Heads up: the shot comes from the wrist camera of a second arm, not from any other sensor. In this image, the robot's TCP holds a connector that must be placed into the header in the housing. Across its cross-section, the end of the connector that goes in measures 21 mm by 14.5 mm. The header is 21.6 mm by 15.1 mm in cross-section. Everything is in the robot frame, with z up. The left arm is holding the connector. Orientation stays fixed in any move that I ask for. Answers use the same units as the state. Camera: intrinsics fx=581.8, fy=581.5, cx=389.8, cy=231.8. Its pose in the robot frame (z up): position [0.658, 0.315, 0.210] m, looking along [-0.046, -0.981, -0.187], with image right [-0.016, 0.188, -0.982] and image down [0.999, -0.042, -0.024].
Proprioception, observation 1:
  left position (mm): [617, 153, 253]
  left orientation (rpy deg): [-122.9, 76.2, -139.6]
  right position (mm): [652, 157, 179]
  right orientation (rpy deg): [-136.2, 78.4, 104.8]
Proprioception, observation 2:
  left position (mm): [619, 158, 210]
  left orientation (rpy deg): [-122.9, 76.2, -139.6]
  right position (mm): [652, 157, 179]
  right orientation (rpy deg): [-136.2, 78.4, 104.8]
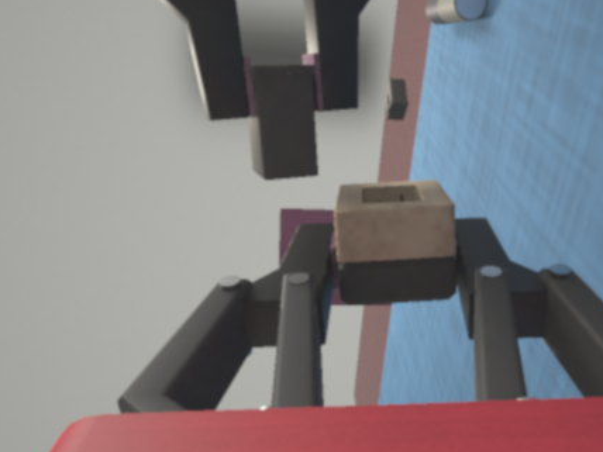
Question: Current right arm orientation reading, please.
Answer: [-136.2, 78.4, 104.8]
